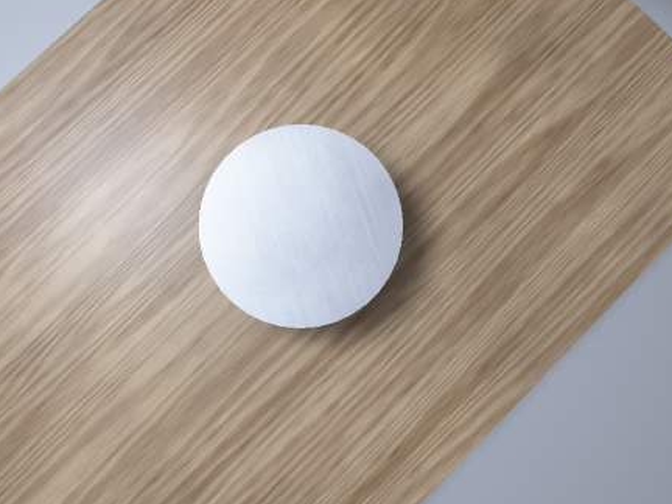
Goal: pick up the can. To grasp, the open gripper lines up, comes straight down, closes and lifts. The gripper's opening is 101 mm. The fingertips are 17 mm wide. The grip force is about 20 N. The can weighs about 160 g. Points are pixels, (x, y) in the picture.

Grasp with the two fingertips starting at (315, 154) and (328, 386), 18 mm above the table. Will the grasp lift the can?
No
